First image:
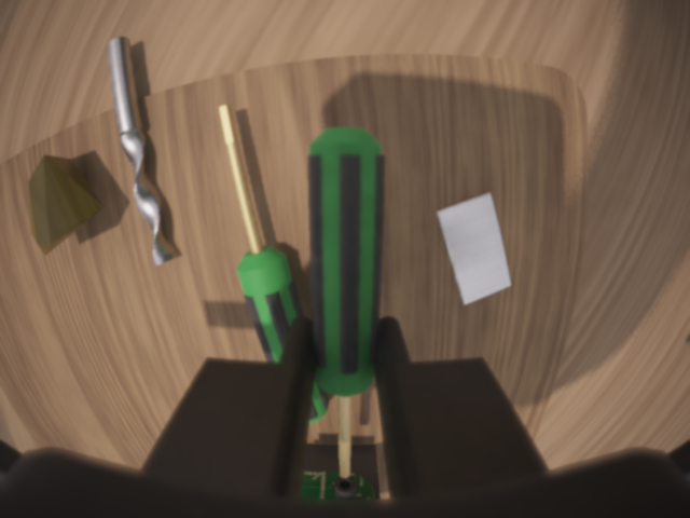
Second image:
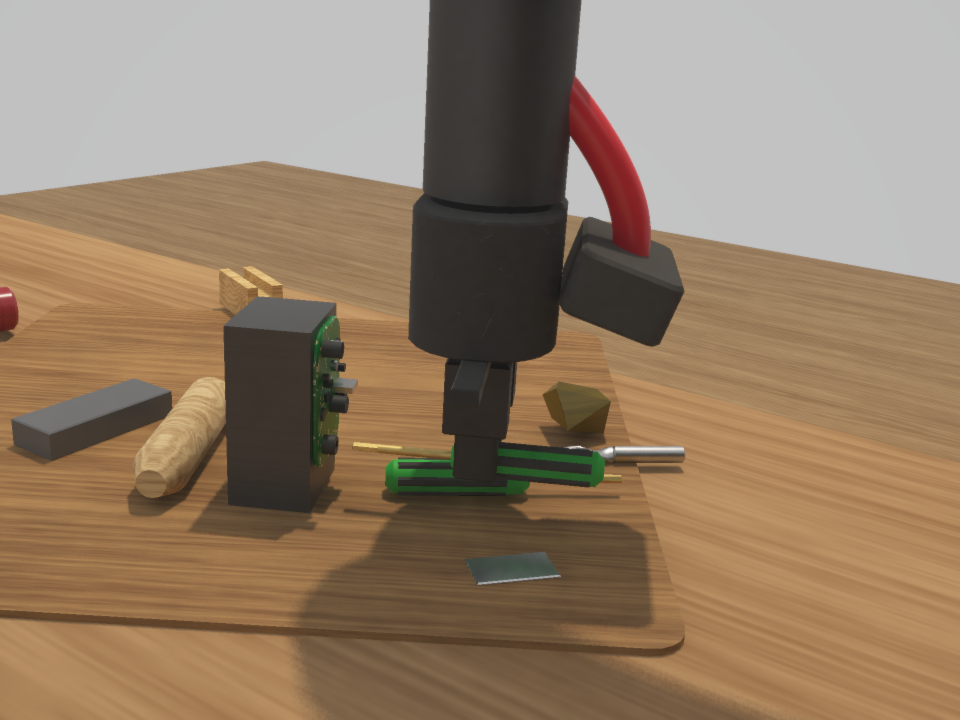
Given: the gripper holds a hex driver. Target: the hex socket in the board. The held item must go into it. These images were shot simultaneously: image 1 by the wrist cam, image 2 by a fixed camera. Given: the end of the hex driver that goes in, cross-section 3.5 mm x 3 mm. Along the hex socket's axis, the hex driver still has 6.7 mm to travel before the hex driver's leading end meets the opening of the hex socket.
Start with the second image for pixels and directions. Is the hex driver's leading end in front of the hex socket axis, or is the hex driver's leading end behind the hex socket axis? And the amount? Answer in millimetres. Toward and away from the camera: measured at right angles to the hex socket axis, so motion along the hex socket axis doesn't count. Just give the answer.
0 mm
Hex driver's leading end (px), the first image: (344, 474)
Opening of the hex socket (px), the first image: (345, 484)
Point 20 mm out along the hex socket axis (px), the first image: (345, 450)
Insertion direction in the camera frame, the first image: [0.00, 0.95, 0.30]
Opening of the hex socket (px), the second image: (336, 445)
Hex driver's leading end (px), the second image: (353, 446)
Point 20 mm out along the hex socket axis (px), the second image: (386, 450)
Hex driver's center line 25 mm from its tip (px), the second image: (415, 452)
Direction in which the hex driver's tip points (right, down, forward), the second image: [-0.99, -0.09, 0.09]
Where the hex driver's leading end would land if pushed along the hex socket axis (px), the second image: (336, 444)
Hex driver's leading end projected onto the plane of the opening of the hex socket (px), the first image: (344, 484)
